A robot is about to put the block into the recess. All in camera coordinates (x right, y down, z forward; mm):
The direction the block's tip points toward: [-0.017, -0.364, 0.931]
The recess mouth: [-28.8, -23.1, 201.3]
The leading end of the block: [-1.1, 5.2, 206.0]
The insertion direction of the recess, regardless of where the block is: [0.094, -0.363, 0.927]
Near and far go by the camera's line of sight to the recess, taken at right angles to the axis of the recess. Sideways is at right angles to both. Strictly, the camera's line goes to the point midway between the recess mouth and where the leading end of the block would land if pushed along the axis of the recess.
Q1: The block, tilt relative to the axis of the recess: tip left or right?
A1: left
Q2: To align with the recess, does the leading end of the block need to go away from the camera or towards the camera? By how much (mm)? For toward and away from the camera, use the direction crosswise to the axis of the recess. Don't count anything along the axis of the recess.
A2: 12.4 mm towards
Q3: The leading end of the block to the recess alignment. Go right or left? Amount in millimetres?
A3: 37.7 mm left
